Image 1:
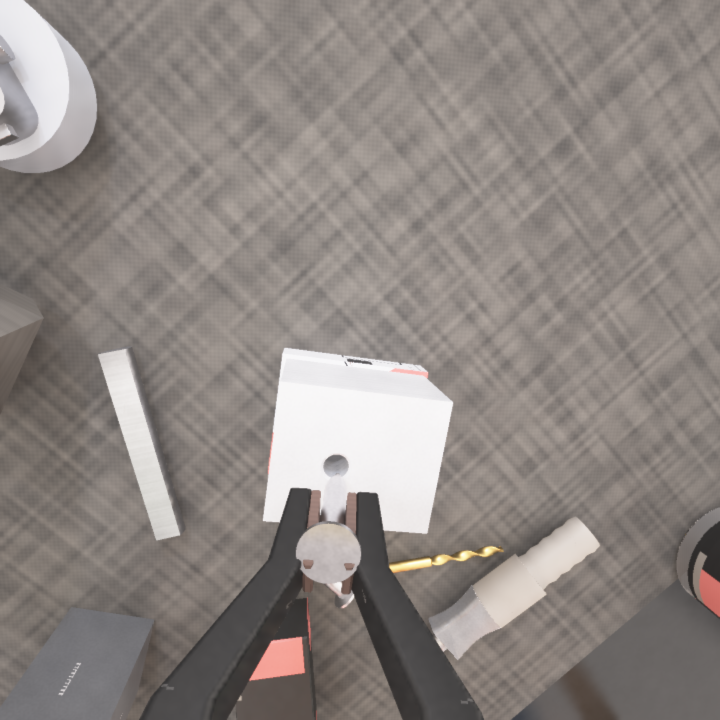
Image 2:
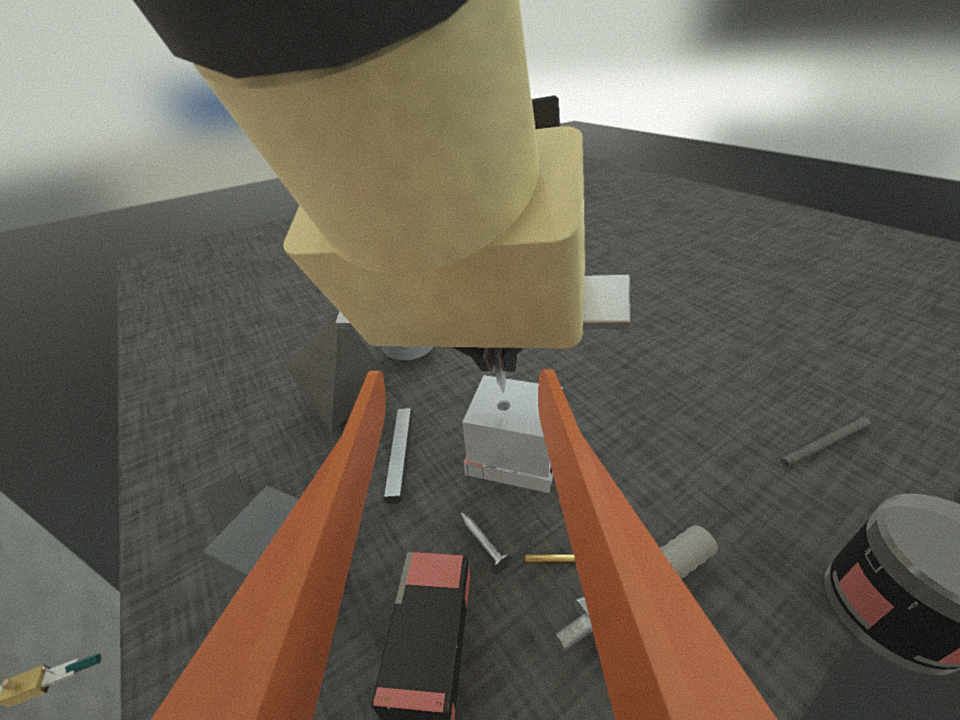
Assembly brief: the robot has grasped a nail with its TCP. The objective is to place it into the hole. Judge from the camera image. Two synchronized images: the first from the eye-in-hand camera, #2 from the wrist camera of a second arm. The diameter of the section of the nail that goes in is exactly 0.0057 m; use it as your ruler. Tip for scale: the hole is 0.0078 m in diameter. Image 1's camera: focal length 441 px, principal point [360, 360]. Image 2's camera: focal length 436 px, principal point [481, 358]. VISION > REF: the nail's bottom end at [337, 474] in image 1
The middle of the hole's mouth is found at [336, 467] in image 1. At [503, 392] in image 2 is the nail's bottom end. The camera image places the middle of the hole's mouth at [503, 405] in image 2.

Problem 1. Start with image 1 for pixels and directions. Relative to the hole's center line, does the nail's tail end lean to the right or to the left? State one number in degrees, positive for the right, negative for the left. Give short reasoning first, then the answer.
Tip at [337, 474]
30 mm back along its center line: [331, 531]
If it were straight, that would be at [346, 536]
The difference has a component of 14.6 px to the left
At about 4.71 px/mm, that's 14.6 / 4.71 = 3.1 mm
Its tail end leans asin(3.1 / 30) = 6° that way, so its tip points to the right
Final answer: -6

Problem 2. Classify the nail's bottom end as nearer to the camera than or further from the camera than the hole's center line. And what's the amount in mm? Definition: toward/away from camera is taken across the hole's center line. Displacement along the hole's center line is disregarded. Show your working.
Image 1: tip at [337, 474], hole at [336, 467]
Image 2: tip at [503, 392], hole at [503, 405]
Let g be the gap along the axis, d the offset away from image 1's camera, and s the offset to the right in image 1
s ≈ 0.2 mm
In image 1 it looks 1.9 mm out along the axis: 0.42 g + 0.91 d = 1.9
In image 2 it looks 7.4 mm out along the axis: 0.72 g - 0.69 d = 7.4
Solving: g = 8.5 mm, d = -1.8 mm
Final answer: 1.8 mm nearer

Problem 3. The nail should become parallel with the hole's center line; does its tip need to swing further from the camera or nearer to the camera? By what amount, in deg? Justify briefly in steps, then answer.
If it were straight, the nail would be seen about 26° from end-on
It's seen about 23° from end-on
Its tail end leans 26 - 23 = 3° nearer to the camera, so its tip points further from the camera
Final answer: 3° nearer
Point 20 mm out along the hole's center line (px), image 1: [340, 501]
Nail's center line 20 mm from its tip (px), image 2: [499, 365]
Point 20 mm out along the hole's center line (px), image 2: [502, 379]
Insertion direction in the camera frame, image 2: [0.05, 0.79, 0.61]
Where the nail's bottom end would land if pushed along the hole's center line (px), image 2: [503, 403]
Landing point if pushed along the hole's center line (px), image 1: [336, 461]

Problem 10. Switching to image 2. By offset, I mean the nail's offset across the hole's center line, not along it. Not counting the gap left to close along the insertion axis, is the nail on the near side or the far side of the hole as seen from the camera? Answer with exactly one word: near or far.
far

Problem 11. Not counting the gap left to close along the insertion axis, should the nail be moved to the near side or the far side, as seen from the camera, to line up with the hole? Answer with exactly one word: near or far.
near
